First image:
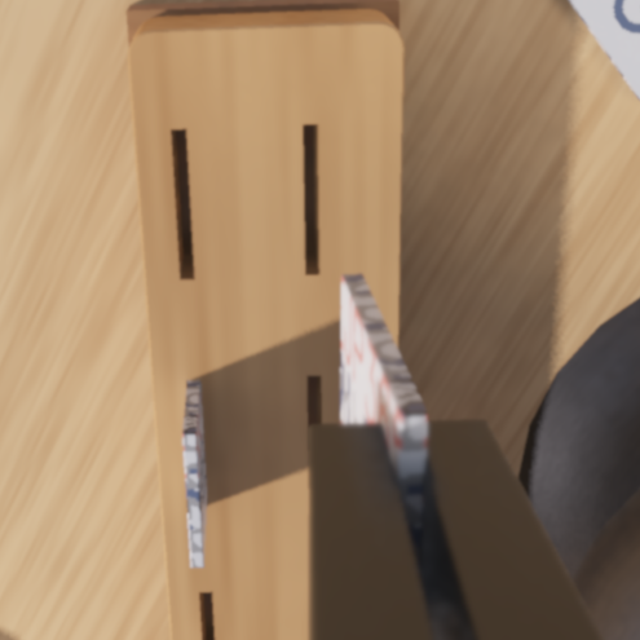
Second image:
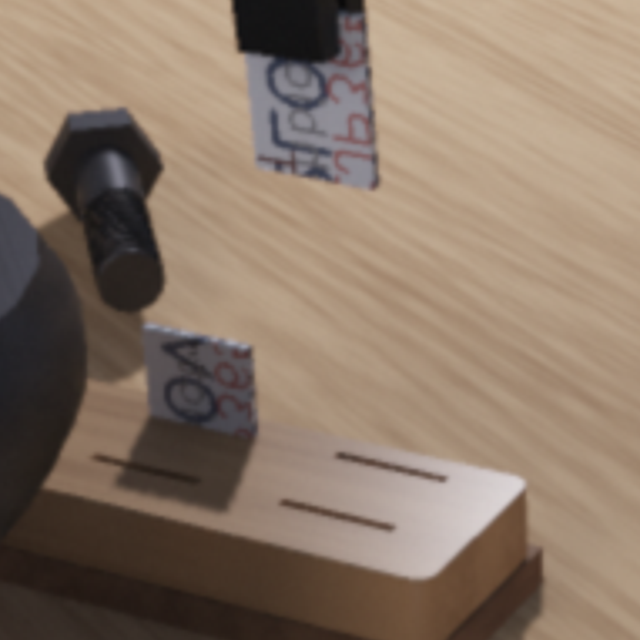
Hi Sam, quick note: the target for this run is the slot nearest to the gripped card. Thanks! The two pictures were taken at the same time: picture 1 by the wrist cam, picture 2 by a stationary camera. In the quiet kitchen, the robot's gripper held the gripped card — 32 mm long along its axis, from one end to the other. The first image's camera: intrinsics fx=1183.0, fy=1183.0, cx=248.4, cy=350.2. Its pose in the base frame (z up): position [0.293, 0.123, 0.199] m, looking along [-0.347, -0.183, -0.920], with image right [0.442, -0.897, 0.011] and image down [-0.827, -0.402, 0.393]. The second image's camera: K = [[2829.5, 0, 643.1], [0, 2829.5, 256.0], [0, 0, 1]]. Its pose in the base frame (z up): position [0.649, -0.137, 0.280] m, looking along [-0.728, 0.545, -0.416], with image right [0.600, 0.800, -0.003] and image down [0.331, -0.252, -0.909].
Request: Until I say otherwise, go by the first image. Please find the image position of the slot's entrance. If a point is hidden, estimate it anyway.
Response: (311, 201)

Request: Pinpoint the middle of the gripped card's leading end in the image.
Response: (350, 382)

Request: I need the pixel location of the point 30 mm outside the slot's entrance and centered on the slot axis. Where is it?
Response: (325, 264)

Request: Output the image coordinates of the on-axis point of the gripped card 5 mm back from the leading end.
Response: (357, 403)

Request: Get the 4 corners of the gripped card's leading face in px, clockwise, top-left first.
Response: (341, 273), (362, 272), (359, 483), (340, 484)

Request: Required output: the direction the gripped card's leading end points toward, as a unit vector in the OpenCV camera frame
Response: [-0.07, -0.39, 0.92]

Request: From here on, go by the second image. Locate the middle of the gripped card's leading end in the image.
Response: (317, 177)

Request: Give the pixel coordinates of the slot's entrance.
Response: (336, 515)

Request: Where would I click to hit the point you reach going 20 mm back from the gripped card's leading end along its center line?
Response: (308, 72)

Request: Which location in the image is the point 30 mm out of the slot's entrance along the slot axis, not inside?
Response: (328, 369)

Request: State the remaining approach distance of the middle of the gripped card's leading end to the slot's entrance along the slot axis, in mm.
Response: 67.4 mm

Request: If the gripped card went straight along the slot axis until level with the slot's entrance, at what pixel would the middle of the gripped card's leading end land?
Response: (336, 514)

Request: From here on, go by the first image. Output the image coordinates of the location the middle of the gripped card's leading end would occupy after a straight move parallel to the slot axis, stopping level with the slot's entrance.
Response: (311, 202)

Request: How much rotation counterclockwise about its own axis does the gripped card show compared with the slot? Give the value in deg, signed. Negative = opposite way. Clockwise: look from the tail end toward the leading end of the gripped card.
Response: -1

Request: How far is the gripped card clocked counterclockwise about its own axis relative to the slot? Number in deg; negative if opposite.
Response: -1

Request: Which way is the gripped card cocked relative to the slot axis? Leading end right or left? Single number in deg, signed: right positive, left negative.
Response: -3
